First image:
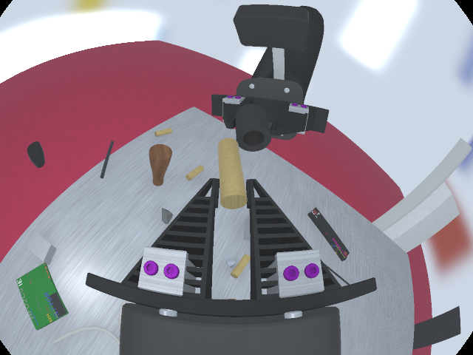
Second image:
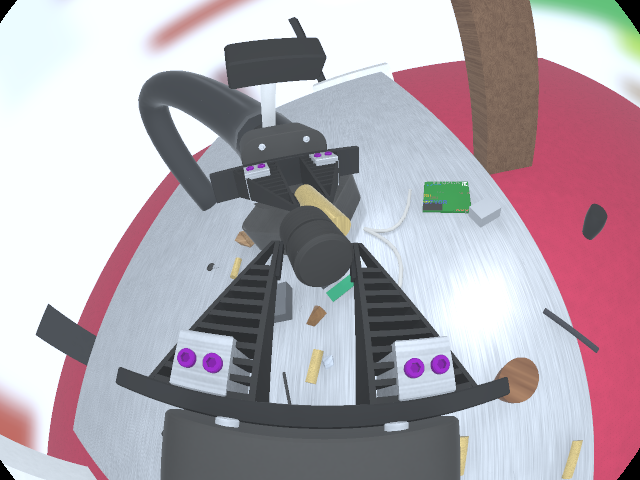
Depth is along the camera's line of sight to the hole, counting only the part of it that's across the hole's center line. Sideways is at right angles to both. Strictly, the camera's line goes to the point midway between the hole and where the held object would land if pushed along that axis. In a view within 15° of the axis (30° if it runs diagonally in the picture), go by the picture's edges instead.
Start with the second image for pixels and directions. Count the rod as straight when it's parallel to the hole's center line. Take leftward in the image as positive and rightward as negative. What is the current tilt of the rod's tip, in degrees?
-3°

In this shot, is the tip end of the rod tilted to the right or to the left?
It's tilted to the right.

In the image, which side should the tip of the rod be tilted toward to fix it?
Left

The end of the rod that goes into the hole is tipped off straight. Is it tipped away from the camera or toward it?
away

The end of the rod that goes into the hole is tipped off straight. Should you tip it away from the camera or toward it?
toward

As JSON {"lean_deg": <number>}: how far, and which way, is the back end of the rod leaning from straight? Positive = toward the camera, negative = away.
{"lean_deg": 6}

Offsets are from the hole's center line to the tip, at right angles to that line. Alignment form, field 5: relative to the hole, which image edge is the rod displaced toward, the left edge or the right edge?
Right edge

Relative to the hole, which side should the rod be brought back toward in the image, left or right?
Left

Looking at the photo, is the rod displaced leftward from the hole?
No

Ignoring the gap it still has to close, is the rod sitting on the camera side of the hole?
No

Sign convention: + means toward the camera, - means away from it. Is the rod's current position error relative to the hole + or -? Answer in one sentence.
The error is -.
